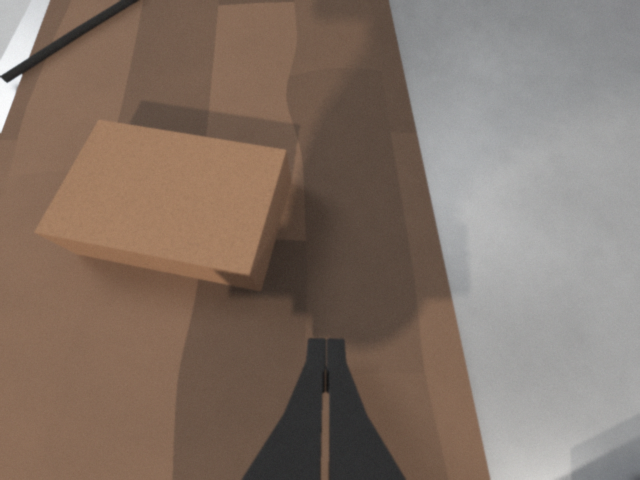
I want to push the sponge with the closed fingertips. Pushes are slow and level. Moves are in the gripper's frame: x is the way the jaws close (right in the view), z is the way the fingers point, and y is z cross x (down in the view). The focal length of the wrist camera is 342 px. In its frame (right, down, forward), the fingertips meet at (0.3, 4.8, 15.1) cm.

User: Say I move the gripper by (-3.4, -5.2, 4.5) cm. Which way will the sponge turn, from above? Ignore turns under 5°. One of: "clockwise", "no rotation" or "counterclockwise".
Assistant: counterclockwise

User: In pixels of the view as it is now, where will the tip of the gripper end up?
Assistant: (262, 209)
